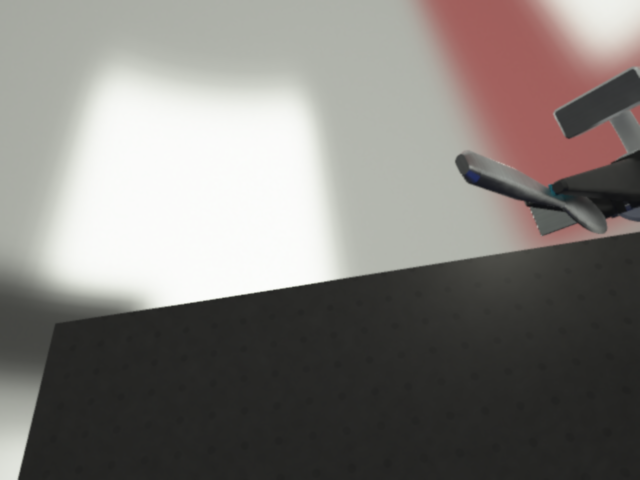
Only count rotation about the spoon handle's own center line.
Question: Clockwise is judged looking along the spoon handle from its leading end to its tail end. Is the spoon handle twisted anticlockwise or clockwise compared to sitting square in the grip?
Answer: anticlockwise
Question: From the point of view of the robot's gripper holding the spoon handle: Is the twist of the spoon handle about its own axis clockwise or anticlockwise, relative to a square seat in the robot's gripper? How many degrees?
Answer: 13° clockwise
